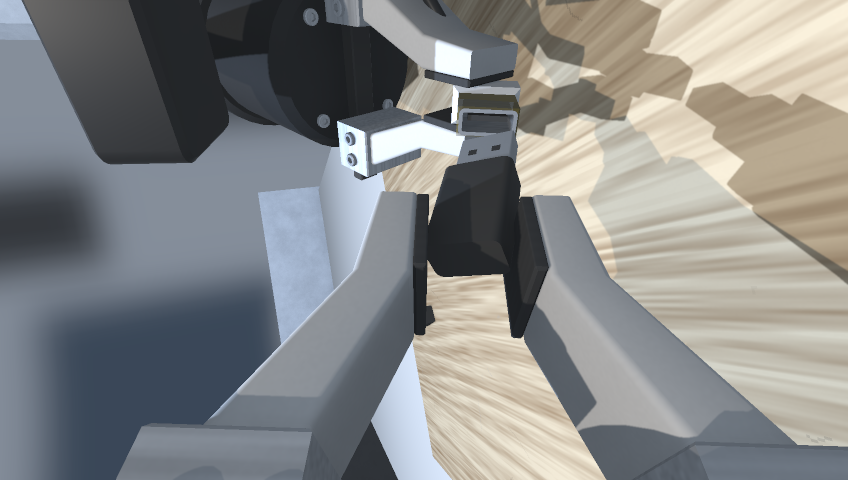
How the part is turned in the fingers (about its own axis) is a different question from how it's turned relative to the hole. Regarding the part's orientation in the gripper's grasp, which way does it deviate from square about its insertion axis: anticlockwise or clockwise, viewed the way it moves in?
Anticlockwise
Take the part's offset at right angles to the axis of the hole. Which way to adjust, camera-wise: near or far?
Near.
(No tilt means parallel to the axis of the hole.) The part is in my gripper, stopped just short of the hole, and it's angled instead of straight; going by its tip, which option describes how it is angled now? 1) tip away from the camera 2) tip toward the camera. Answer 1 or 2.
2
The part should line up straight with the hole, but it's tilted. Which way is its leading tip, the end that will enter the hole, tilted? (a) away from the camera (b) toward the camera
b
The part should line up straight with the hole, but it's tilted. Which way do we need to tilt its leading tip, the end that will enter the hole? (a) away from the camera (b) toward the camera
a
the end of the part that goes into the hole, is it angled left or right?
right
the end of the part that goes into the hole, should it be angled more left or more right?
left
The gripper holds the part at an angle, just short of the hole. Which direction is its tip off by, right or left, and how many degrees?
Right, 12 degrees
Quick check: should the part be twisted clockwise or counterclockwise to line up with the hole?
clockwise
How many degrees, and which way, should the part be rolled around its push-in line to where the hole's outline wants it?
22° clockwise.
